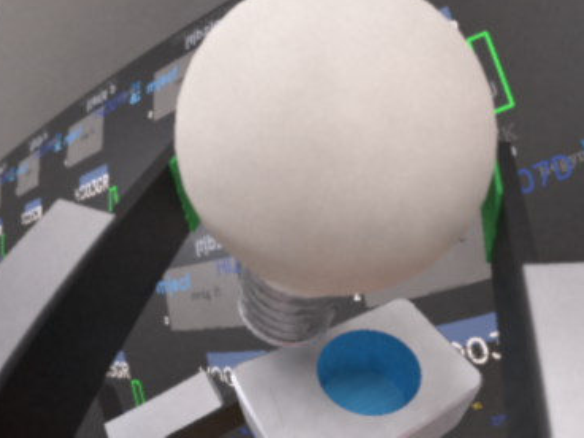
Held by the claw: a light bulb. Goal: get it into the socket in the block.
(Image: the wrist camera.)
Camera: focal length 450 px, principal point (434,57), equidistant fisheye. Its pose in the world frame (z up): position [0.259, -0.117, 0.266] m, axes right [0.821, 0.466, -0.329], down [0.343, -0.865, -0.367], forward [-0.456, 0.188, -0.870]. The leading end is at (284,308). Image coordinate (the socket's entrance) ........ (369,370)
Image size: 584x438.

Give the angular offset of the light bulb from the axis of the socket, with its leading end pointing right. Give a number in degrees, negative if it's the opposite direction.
-10
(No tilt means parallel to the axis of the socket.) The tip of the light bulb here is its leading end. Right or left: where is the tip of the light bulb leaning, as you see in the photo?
left
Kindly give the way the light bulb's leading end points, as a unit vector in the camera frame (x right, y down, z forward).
[-0.36, 0.87, 0.35]
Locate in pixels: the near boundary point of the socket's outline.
(372,416)
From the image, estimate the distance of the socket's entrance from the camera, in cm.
12.4 cm
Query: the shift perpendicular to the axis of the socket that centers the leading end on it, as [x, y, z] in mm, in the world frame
[26.9, 2.2, -3.0]
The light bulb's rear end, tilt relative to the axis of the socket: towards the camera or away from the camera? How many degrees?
towards, 2°
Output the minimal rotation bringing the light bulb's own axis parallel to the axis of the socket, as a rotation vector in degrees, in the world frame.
[5, -5, 7]
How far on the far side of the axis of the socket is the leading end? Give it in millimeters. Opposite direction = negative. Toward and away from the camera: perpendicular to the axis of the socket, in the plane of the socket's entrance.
14.9
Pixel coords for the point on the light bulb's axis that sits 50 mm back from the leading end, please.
(323,173)
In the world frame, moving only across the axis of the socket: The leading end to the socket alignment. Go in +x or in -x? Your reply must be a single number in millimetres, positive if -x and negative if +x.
-26.9
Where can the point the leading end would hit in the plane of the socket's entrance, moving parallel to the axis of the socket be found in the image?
(285,318)
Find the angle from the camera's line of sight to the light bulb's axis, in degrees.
33°
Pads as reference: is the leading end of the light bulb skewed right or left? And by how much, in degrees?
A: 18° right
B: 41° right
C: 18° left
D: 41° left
C
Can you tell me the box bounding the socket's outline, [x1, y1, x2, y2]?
[316, 329, 421, 415]
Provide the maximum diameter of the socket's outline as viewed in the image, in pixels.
106 px
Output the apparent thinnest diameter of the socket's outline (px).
85 px
